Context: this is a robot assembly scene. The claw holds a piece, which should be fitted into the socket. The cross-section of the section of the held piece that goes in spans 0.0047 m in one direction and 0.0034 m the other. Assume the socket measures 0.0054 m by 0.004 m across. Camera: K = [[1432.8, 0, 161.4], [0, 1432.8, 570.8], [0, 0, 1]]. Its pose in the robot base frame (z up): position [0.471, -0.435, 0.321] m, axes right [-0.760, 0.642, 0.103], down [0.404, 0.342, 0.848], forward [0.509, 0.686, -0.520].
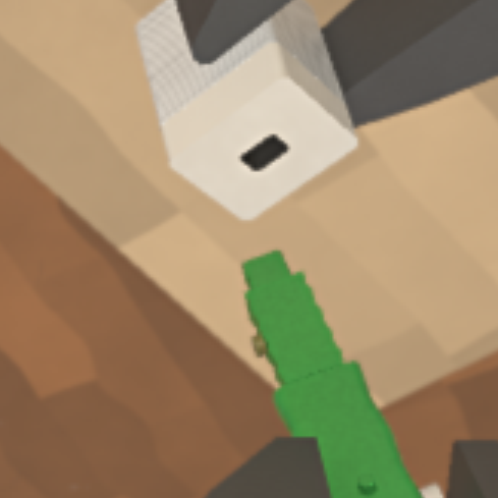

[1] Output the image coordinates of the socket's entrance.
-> (264, 153)
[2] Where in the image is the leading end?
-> (262, 265)
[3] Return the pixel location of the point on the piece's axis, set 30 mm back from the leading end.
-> (356, 471)
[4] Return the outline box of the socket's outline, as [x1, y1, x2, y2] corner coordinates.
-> [238, 133, 291, 172]
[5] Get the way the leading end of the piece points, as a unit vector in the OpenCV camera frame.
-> [-0.28, -0.81, 0.52]
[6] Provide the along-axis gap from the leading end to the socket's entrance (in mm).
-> 24 mm
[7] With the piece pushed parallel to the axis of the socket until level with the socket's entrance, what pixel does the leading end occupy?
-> (218, 111)
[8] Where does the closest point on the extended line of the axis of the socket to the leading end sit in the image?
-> (309, 302)
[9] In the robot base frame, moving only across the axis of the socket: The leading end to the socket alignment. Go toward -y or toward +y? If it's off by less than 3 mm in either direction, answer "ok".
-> +y
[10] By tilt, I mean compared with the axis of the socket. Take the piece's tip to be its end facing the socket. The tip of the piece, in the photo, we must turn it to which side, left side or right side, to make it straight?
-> right
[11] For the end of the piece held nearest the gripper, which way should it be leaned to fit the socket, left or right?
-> left
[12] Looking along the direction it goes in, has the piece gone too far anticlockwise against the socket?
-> No
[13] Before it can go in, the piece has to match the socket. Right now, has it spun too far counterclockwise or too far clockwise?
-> clockwise
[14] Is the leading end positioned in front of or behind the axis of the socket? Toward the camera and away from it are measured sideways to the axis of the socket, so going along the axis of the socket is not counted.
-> in front
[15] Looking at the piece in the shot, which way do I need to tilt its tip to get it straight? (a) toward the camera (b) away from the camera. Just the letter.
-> a
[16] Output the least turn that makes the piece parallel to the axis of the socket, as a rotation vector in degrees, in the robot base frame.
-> [0, 7, -1]
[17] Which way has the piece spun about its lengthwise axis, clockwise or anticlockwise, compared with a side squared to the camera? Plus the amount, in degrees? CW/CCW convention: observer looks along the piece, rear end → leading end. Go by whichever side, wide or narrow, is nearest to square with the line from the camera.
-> Unclear from this view: probably between 33° clockwise and 5° clockwise. I'd look again from closer, or from another side.
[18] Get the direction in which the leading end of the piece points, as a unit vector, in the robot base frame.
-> [0.15, -0.10, -0.98]
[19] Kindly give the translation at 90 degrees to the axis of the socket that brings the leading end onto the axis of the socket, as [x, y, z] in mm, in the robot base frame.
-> [0.4, 10.2, -1.1]
